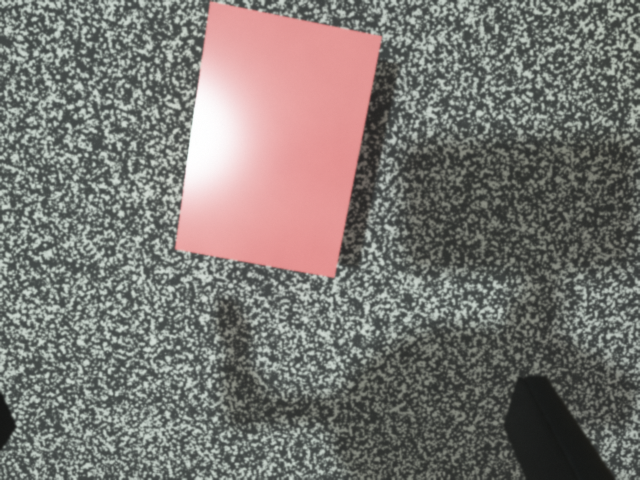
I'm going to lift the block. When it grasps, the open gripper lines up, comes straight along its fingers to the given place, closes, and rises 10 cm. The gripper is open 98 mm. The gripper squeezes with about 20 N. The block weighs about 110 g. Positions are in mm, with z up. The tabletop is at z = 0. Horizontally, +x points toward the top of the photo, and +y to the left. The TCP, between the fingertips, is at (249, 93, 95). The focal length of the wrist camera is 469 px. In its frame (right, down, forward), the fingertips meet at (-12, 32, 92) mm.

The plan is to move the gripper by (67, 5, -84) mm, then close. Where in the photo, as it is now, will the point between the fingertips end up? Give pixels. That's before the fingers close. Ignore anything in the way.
(267, 102)

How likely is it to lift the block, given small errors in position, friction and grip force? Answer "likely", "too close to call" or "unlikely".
likely
